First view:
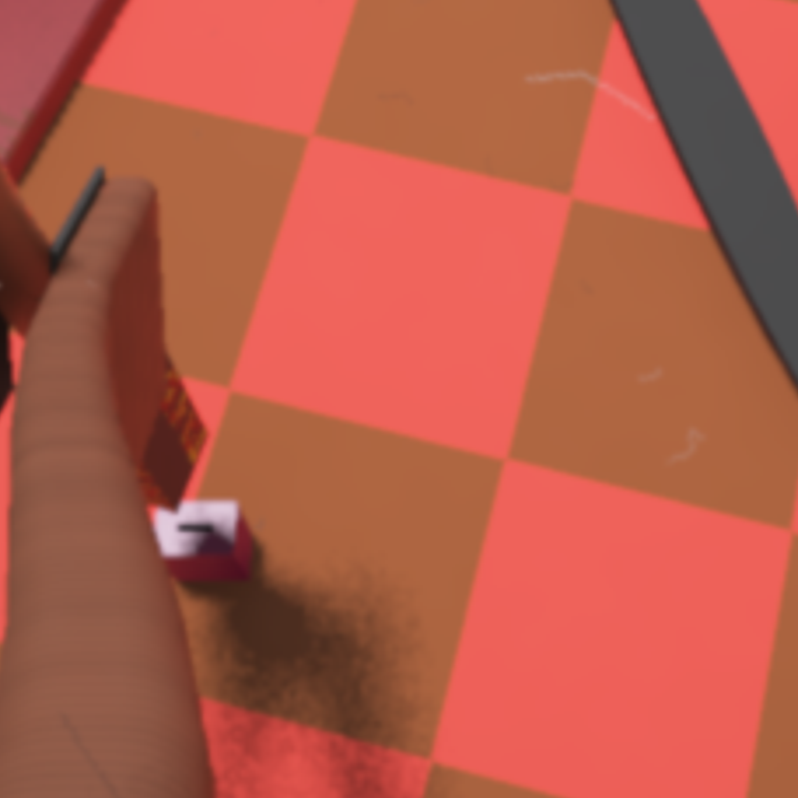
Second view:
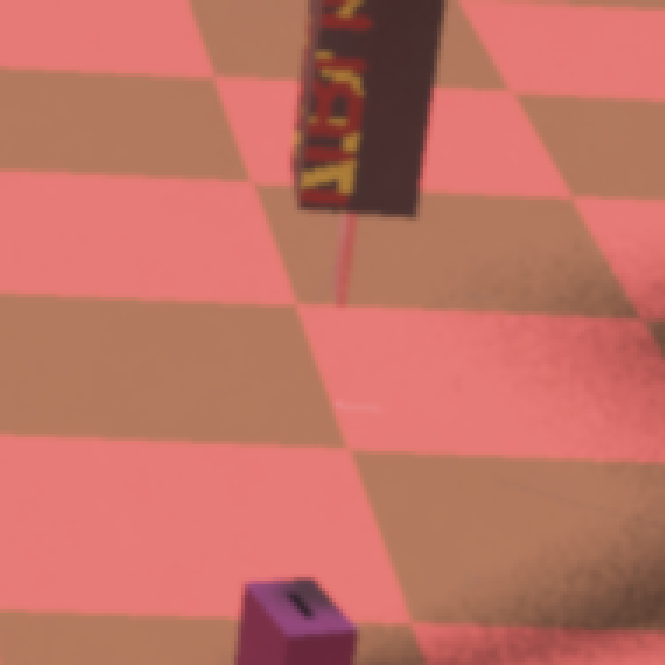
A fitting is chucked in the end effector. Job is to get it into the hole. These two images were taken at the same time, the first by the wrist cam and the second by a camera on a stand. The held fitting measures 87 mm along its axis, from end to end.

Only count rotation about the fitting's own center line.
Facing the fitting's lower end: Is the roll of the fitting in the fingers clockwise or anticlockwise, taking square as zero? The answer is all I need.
Anticlockwise

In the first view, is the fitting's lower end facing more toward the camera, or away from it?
Away

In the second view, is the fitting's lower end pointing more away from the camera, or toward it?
Away

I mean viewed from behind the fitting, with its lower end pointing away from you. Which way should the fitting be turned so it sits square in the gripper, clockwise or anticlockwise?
Anticlockwise
